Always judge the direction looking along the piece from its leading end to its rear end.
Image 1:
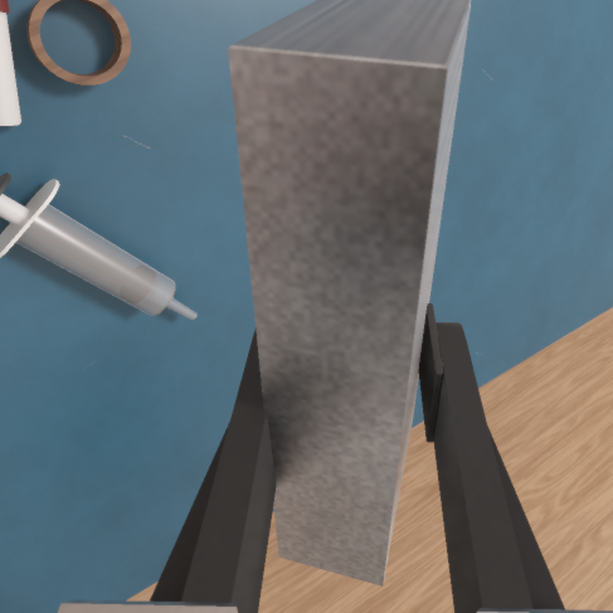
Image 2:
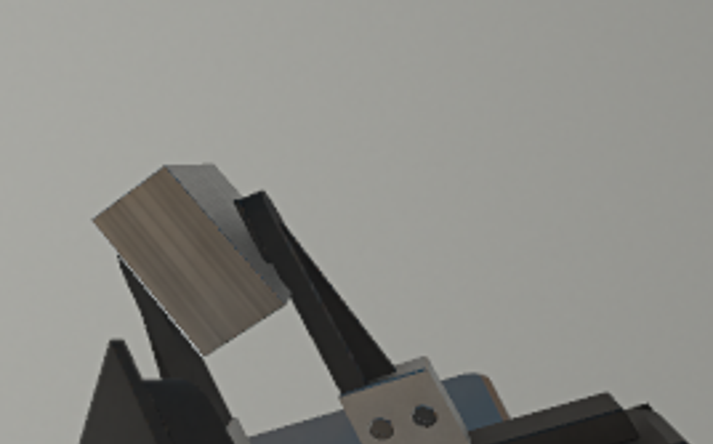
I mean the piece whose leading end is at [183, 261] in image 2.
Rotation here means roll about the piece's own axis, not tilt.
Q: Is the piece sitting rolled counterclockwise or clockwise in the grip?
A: Counterclockwise
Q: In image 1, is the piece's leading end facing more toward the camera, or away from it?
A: Away
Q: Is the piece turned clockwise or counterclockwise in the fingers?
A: Counterclockwise
